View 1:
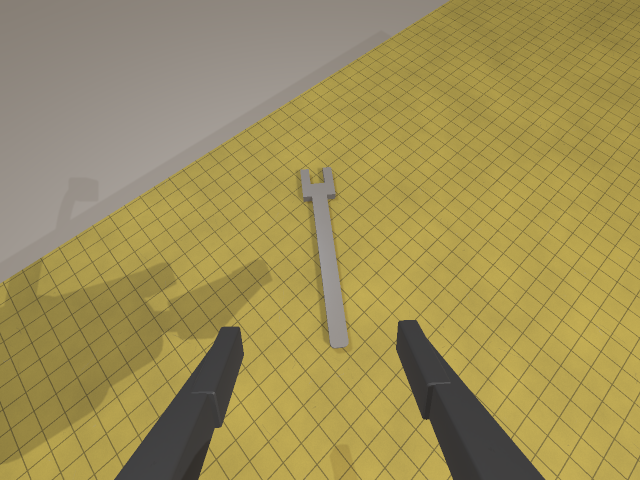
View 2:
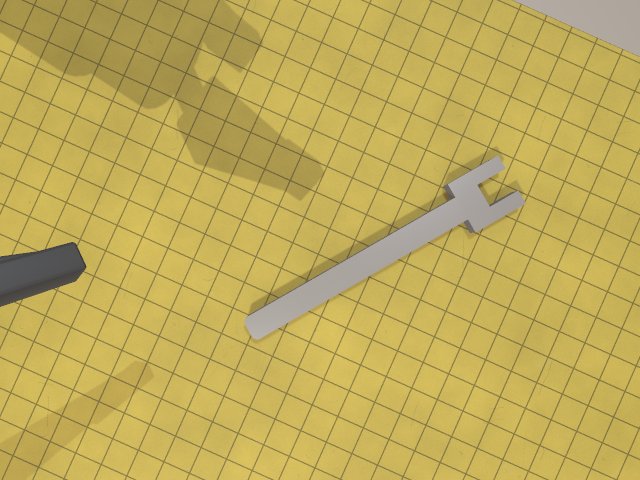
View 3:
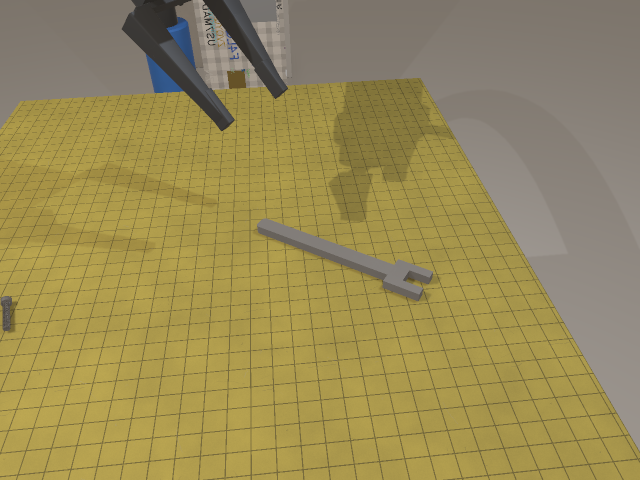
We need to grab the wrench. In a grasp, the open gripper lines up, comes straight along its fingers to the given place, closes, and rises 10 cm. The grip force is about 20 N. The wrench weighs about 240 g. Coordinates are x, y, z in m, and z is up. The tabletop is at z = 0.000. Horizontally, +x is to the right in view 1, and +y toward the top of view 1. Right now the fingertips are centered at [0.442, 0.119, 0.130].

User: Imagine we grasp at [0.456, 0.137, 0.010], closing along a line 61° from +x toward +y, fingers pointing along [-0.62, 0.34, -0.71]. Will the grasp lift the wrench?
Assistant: No.
